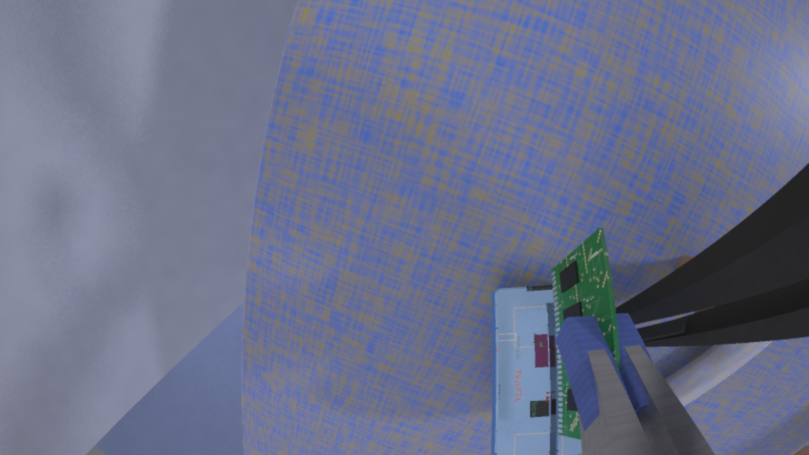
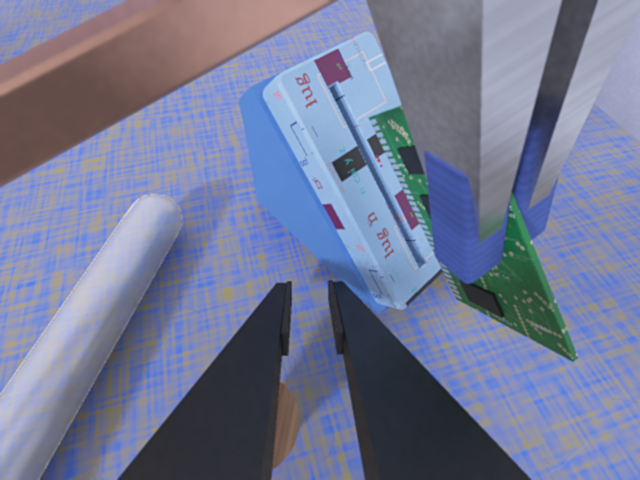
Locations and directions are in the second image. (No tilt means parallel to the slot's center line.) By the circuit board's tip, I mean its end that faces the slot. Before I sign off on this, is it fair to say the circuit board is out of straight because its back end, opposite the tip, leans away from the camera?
No

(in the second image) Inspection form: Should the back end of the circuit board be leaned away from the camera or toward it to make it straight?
The back end should be leaned 14° away from the camera.

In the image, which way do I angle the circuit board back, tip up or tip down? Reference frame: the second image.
Tip down

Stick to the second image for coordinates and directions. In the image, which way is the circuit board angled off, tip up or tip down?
Tip up

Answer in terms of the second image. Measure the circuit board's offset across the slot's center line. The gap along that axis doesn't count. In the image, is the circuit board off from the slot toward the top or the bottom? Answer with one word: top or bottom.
bottom

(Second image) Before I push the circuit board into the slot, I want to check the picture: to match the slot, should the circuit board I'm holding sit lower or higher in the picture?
higher

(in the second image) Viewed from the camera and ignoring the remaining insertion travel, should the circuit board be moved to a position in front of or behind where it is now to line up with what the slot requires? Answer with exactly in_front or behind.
in_front

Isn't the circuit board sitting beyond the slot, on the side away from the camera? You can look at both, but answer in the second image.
Yes
